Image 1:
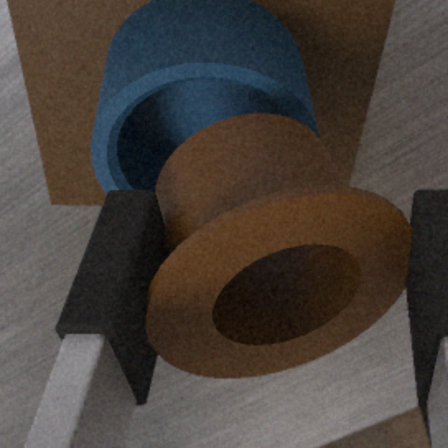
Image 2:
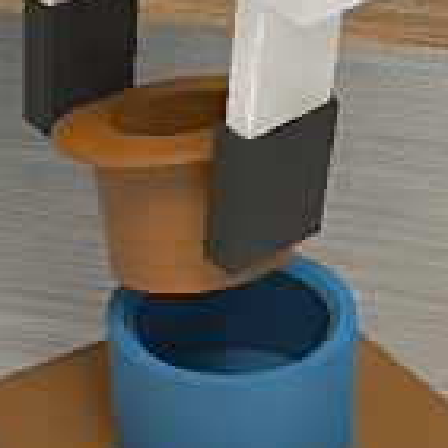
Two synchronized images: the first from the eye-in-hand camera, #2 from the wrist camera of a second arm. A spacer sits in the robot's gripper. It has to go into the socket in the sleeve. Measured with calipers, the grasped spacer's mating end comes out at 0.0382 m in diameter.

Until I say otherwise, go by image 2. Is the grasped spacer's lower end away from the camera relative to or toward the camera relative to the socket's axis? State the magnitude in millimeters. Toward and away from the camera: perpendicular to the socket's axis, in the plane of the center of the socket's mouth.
away, 5 mm
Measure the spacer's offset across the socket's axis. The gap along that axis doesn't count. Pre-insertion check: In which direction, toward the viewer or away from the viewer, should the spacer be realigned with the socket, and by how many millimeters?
Toward the viewer, 5 mm
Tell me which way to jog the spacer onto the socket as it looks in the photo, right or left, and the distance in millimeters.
Right, 6 millimeters
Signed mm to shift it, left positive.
-6 mm
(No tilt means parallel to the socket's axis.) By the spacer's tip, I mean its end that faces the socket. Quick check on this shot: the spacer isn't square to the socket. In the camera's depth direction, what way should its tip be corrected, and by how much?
Away from the camera, 10°
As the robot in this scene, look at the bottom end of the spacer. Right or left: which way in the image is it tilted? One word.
right
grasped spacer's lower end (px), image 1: (245, 187)
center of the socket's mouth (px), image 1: (209, 162)
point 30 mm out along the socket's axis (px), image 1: (212, 263)
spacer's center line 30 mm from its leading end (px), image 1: (287, 295)
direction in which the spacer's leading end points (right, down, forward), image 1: [-0.33, -0.70, 0.64]
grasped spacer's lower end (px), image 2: (202, 254)
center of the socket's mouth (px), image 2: (231, 309)
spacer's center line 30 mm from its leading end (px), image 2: (181, 115)
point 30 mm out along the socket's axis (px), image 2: (229, 182)
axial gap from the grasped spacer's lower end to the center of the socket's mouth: 10 mm
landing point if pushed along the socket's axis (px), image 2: (203, 296)
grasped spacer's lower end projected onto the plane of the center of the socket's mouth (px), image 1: (242, 155)
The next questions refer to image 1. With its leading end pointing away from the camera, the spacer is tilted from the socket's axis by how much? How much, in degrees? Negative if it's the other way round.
-1
